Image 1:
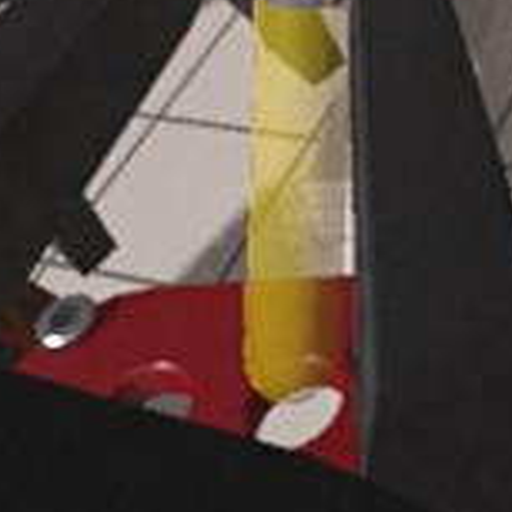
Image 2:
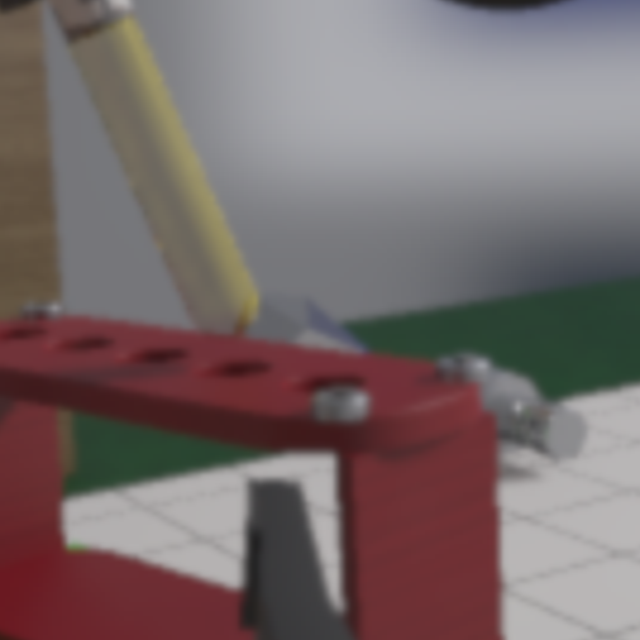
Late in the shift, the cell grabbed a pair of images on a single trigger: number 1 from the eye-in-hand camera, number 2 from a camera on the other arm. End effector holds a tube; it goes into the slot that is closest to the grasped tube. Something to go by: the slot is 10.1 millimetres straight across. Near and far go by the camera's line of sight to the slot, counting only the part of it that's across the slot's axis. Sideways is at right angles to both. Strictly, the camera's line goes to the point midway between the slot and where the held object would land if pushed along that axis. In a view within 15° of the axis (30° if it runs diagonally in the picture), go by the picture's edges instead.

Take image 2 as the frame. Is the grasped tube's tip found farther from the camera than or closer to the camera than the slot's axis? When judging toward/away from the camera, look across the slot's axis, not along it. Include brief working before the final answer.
Image 2: bottom at (235, 334), slot at (233, 368)
Image 1: bottom at (290, 391), slot at (293, 401)
Let g be the gap along the axis, d the offset away from image 2's camera, and s the offset to the right in image 2
s ≈ 0.6 mm
In image 2 it looks 4.5 mm out along the axis: 0.98 g + 0.2 d = 4.5
In image 1 it looks 0.9 mm out along the axis: 0.69 g - 0.7 d - 0.2 s = 0.9
Solving: g = 4.1 mm, d = 2.6 mm
=> farther

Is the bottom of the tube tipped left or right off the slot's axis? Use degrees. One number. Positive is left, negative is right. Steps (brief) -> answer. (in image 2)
Bottom at (235, 334)
30 mm back along its center line: (143, 125)
If it were straight, that would be at (223, 106)
The difference has a component of 80.8 px left
At about 7.72 px/mm, that's 80.8 / 7.72 = 10.5 mm
Its back end leans asin(10.5 / 30) = 20° that way, so its bottom points right
=> -20

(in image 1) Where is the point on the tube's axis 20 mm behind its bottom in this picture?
(297, 209)

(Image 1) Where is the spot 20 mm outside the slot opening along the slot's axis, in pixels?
(237, 259)

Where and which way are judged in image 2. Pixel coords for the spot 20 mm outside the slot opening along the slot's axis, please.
(224, 217)

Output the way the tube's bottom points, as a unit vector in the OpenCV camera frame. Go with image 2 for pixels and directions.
[0.40, 0.91, 0.13]

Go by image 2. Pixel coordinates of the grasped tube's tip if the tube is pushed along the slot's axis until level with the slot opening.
(237, 364)

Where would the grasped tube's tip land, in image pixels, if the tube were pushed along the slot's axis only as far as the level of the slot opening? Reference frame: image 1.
(301, 419)

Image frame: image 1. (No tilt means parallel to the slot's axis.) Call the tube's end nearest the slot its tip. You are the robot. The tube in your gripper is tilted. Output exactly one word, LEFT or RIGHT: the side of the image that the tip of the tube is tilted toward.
LEFT

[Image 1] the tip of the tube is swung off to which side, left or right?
left

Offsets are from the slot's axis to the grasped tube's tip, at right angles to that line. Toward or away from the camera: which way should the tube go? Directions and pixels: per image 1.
Away from the camera

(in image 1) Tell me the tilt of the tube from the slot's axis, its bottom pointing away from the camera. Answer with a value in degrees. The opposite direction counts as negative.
-6

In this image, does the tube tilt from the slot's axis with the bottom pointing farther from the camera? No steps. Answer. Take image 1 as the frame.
no
